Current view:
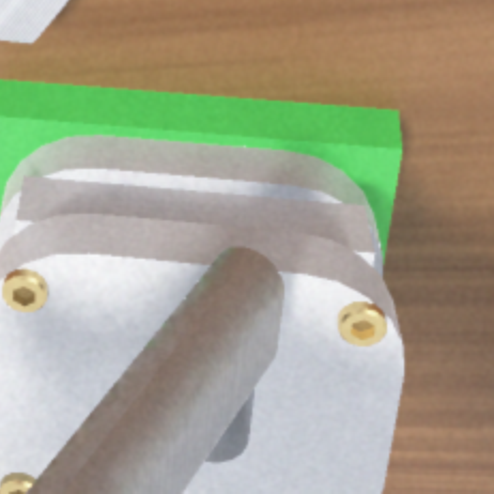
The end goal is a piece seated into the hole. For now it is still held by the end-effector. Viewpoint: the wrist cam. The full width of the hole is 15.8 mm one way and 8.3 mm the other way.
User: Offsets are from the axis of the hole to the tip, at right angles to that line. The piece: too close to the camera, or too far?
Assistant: Too close
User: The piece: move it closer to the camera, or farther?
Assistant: Farther
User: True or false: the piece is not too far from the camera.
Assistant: True
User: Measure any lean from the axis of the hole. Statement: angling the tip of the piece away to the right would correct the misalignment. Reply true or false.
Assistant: false
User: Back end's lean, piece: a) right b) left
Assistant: b
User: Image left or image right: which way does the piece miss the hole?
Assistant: Image right
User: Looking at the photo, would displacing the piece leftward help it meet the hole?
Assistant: Yes
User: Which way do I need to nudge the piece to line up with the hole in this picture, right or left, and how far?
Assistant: Left, 4 mm
